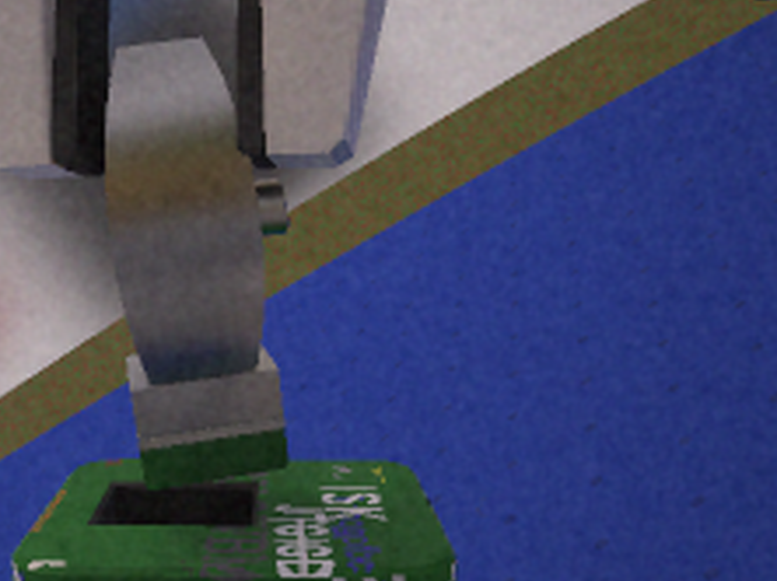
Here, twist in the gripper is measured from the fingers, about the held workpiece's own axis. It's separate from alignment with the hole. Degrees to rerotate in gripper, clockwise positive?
+18°

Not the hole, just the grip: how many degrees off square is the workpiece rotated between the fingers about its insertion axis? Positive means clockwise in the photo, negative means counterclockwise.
-18°

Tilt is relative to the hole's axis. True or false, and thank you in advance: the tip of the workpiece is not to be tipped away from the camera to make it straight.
True

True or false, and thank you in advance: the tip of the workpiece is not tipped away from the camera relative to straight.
False

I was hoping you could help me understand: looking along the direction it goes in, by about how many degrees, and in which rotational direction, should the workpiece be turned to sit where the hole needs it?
9° clockwise

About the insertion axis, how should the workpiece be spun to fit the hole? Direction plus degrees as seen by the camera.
CW 9°

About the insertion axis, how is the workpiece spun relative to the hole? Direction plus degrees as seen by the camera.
CCW 9°

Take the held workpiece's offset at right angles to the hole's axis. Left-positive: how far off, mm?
-2.9 mm

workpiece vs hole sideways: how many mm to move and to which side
2.9 mm, left

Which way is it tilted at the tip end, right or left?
right

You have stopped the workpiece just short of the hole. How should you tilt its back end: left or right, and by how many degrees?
Right, 7°

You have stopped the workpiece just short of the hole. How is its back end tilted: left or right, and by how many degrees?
Left, 7°
